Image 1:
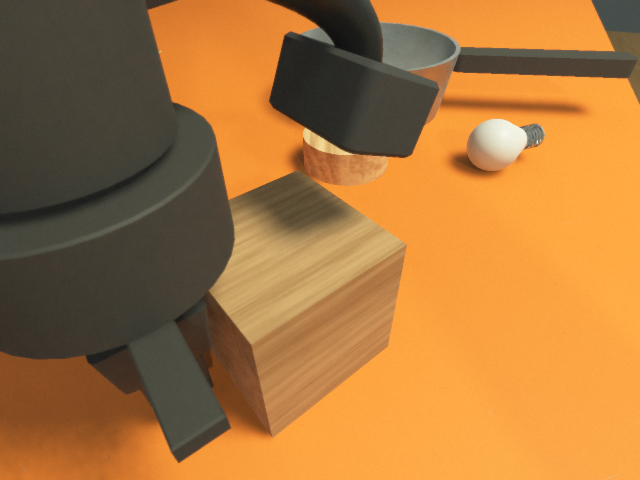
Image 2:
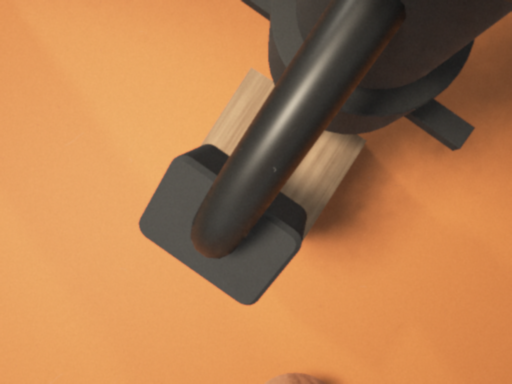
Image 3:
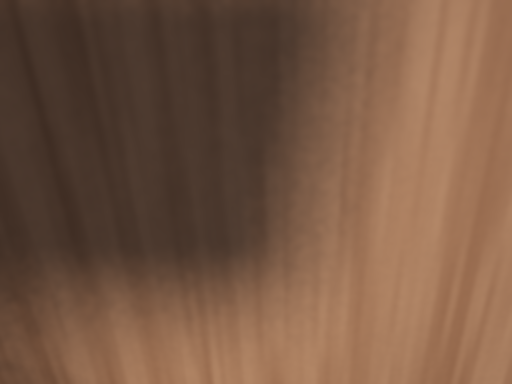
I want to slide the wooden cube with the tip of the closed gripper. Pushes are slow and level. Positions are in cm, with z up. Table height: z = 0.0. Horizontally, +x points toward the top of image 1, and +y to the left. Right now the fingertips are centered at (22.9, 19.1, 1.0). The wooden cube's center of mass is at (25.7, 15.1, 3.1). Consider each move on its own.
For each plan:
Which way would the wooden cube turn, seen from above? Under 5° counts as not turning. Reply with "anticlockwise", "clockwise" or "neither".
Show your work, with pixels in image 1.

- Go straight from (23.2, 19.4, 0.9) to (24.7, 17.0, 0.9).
Center of mass: (286, 294)
Path: (175, 378) to (243, 346)
Looking along the push, its line passes 0.1 cm left of the center of mass.
That leaves almost no lever to turn it.
Answer: neither

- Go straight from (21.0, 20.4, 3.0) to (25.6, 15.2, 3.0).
Center of mass: (286, 294)
Path: (106, 412) to (284, 296)
The line of the push goes through the center of mass.
That leaves almost no lever to turn it.
Answer: neither

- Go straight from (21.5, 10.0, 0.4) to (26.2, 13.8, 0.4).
Center of mass: (286, 294)
Path: (423, 429) to (319, 323)
Looking along the push, its line passes 1.3 cm right of the center of mass.
Pushing on the right turns it counterclockwise.
Answer: anticlockwise

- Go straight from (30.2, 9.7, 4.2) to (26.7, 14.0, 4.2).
Center of mass: (286, 294)
Path: (407, 203) to (313, 256)
Looking along the push, its line passes 0.1 cm right of the center of mass.
That leaves almost no lever to turn it.
Answer: neither

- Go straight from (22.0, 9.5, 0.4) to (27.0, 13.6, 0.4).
Center of mass: (286, 294)
Path: (433, 415) to (324, 309)
Looking along the push, its line passes 2.0 cm right of the center of mass.
Pushing on the right turns it counterclockwise.
Answer: anticlockwise
